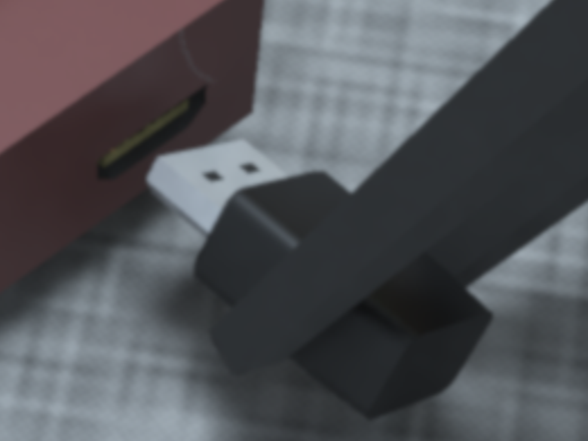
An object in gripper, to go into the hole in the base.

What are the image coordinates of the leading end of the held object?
(190, 165)
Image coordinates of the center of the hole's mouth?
(151, 137)
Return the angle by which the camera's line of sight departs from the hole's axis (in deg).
63°
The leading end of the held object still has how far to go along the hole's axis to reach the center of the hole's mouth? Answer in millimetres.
5.6 mm
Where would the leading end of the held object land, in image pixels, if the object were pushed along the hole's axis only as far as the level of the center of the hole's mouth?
(150, 131)
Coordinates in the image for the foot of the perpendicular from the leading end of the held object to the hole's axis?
(190, 172)
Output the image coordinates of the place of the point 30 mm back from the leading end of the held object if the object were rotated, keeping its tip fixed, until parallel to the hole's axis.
(412, 359)
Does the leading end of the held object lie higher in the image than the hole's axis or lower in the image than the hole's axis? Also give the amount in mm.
higher, 0.4 mm
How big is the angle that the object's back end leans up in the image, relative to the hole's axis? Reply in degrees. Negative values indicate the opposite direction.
1
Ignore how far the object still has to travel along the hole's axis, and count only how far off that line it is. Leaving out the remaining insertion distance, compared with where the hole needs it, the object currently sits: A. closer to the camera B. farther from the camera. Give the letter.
A
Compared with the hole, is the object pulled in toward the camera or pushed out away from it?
Pulled in
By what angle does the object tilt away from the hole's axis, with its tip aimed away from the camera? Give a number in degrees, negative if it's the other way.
-1
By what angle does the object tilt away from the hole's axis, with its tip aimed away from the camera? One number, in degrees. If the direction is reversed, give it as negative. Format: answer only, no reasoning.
-1
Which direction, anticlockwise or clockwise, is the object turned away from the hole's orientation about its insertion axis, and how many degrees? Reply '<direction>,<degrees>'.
clockwise,32
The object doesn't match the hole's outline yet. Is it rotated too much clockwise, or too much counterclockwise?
It's rotated too much clockwise.
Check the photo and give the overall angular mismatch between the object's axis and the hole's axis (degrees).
1°
